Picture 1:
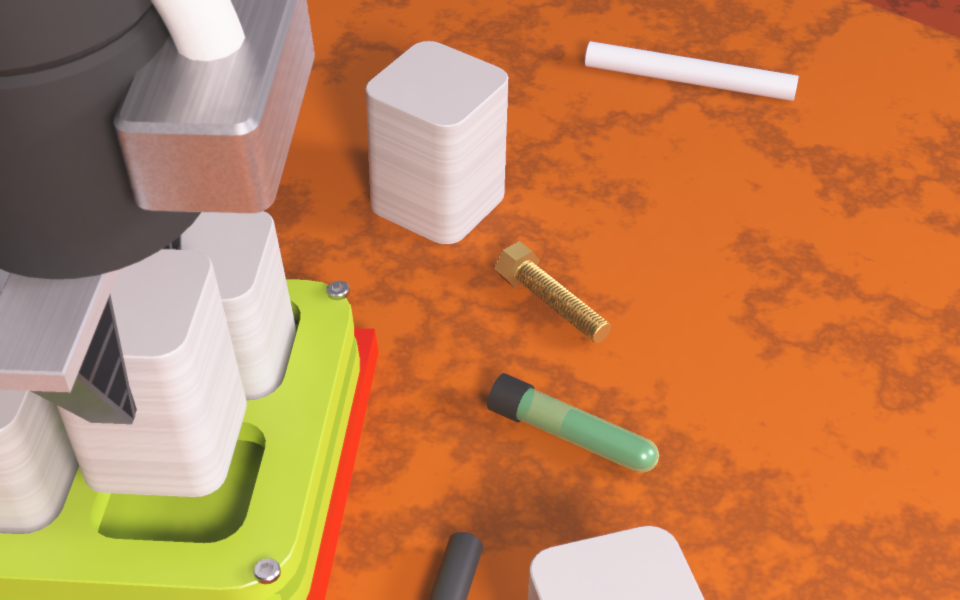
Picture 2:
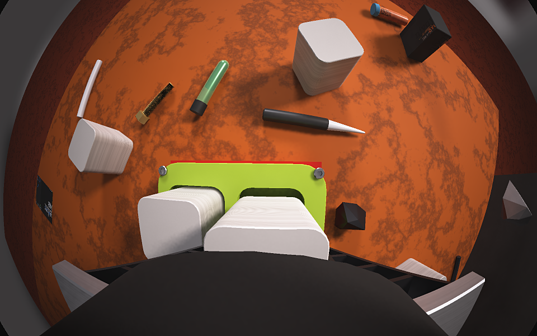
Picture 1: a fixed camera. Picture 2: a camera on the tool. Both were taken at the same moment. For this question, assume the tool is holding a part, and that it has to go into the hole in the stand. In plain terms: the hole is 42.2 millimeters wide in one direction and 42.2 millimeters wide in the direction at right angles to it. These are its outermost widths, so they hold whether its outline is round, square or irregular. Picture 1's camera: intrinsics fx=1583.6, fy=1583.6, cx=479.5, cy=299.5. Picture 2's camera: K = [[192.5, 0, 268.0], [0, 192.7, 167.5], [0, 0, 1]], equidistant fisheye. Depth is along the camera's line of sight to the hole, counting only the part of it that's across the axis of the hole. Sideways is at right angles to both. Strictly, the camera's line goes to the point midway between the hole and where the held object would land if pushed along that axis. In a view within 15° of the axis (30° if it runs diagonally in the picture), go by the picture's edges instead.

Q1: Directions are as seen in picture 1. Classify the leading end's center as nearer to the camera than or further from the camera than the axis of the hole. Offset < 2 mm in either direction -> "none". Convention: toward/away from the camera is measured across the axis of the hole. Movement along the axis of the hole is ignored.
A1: none
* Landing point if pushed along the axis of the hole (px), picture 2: (269, 221)
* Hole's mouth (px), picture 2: (270, 221)
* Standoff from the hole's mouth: 15 mm
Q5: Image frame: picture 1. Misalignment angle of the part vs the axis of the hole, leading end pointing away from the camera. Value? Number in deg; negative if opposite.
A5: 0.0
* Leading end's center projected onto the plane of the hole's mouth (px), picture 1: (178, 476)
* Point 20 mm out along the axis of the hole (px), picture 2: (269, 232)
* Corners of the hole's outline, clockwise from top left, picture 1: (125, 416), (272, 422), (238, 544), (81, 537)
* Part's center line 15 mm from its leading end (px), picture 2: (268, 239)
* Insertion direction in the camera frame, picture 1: [0.07, 0.72, 0.69]
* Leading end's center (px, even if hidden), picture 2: (269, 229)
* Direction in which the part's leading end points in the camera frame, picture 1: [0.07, 0.72, 0.69]
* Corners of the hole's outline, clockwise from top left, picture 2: (236, 187), (305, 188), (301, 251), (238, 249)
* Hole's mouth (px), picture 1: (179, 478)
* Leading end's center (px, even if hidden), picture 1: (167, 440)
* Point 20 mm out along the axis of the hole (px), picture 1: (164, 428)
